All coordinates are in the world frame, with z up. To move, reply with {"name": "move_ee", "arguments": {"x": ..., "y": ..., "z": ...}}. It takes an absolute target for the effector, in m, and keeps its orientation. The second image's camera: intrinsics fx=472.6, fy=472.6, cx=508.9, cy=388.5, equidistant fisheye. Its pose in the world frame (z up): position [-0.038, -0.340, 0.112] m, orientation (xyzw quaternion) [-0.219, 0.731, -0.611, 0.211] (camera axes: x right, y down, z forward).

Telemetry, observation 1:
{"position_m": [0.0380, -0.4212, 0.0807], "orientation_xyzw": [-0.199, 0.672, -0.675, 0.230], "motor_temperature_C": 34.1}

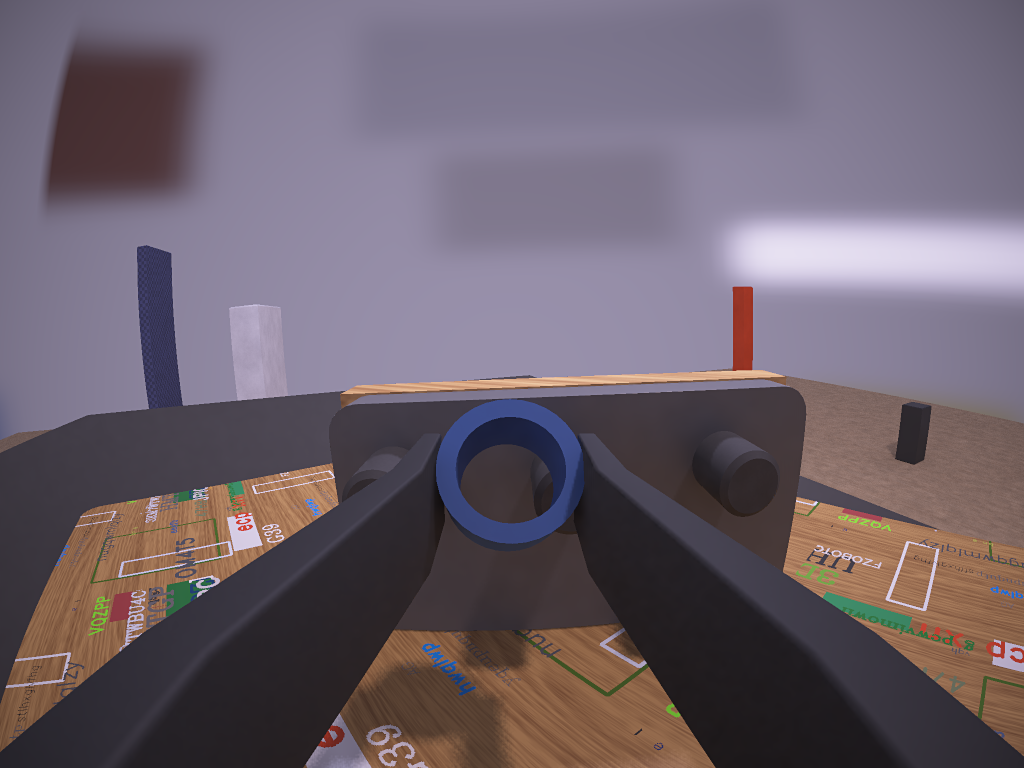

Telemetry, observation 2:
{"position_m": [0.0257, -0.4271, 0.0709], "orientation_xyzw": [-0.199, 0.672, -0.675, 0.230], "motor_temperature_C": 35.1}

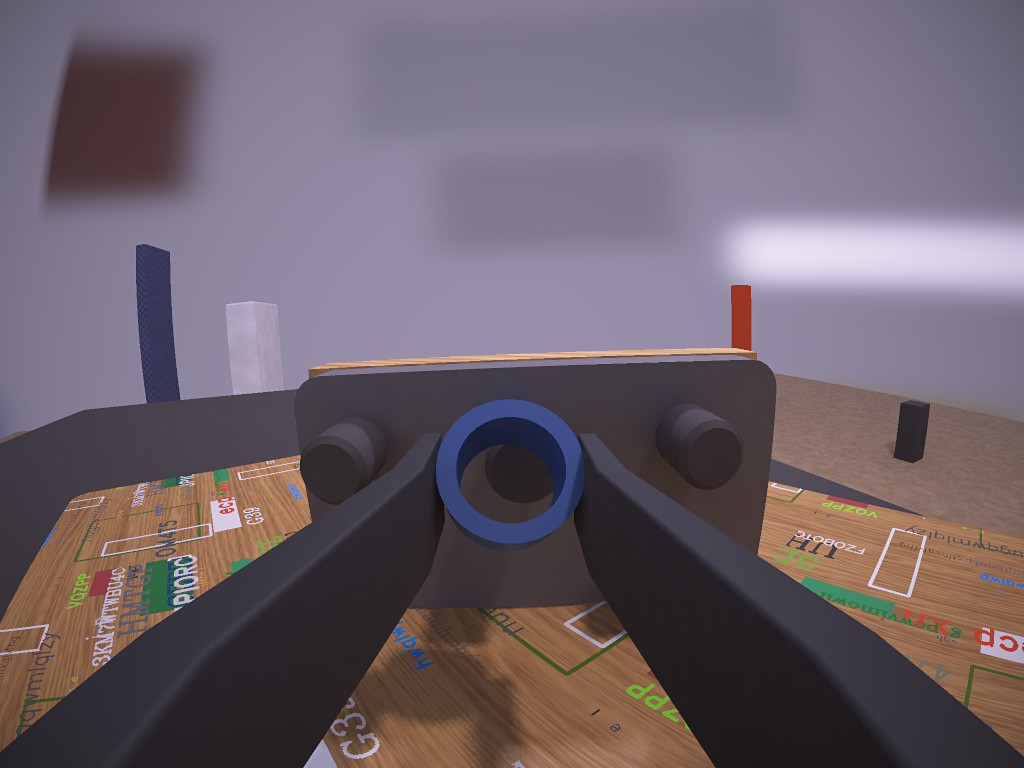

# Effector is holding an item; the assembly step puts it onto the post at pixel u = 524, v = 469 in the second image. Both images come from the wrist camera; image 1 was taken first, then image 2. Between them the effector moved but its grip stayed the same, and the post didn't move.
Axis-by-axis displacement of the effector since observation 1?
[-0.0123, -0.0059, -0.0098]
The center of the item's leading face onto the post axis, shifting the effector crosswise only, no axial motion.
{"name": "move_ee", "arguments": {"x": 0.0218, "y": -0.4298, "z": 0.0718}}
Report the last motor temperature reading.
35.1 C
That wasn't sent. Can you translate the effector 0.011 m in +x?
{"name": "move_ee", "arguments": {"x": 0.0367, "y": -0.4271, "z": 0.0709}}
